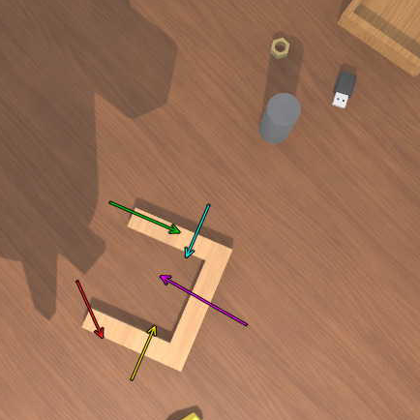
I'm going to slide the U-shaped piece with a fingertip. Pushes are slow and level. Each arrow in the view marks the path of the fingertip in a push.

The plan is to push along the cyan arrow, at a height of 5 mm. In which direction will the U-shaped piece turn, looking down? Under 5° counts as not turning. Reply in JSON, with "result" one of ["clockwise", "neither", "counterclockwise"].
{"result": "neither"}
